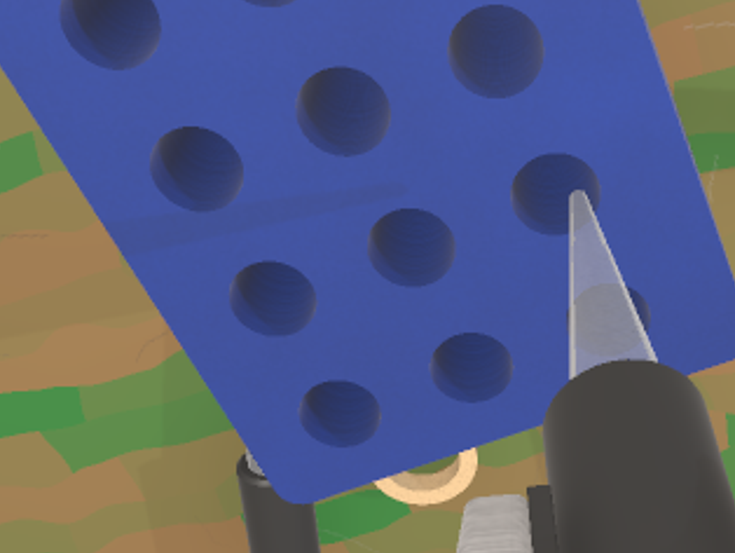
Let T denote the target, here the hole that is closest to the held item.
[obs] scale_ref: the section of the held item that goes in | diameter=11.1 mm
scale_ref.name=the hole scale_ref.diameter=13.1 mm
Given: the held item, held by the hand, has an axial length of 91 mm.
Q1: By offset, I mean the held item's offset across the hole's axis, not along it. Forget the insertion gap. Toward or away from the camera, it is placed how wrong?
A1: Too much toward the camera
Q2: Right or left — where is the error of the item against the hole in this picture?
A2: Right
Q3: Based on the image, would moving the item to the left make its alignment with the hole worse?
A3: No
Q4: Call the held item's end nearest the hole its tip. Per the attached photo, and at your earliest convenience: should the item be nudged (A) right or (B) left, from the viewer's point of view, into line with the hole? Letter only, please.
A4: B
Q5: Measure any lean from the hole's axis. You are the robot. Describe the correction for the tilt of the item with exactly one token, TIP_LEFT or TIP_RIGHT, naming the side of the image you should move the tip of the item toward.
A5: TIP_RIGHT
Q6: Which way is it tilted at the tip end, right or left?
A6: left
